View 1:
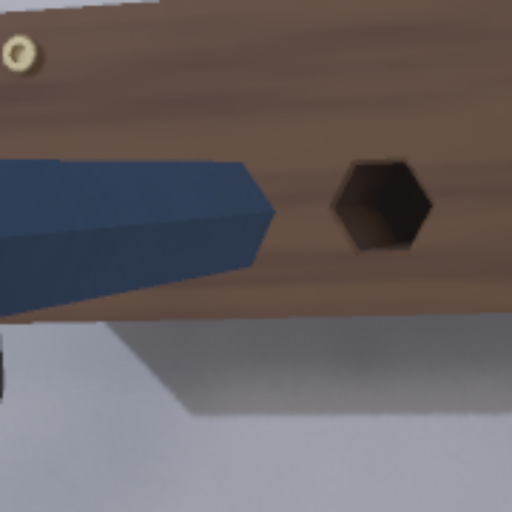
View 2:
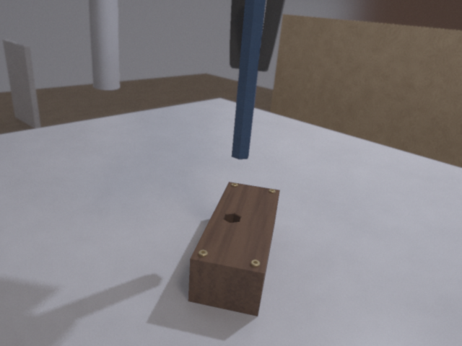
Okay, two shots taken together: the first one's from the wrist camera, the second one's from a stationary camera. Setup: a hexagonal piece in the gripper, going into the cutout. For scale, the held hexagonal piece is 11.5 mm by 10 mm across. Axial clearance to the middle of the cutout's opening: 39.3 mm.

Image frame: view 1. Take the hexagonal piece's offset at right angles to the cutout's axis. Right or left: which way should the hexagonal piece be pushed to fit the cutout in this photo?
It should be pushed to the right.

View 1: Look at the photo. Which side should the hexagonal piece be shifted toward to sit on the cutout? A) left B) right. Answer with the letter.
B

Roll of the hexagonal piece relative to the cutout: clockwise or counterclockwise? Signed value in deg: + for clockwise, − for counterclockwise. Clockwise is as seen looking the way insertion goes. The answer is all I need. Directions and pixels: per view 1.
-3

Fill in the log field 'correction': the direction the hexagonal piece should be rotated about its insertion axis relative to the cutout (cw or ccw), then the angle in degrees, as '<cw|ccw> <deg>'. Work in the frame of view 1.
cw 3

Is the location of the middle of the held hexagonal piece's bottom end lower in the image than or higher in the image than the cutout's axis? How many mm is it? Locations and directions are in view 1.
0.0 mm
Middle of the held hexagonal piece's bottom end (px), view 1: (217, 216)
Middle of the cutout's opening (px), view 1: (381, 207)
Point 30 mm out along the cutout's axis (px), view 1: (314, 214)
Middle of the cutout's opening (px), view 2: (231, 217)
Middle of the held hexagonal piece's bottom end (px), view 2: (240, 156)
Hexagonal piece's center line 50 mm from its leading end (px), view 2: (248, 71)
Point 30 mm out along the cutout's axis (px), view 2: (236, 174)
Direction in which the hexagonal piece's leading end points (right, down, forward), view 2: [-0.08, 0.91, 0.41]
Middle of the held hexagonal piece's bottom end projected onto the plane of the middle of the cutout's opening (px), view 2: (234, 212)
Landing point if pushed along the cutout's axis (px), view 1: (325, 206)

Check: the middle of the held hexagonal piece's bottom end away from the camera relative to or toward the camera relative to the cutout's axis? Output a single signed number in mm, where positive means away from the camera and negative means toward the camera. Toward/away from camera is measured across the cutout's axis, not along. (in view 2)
6.8
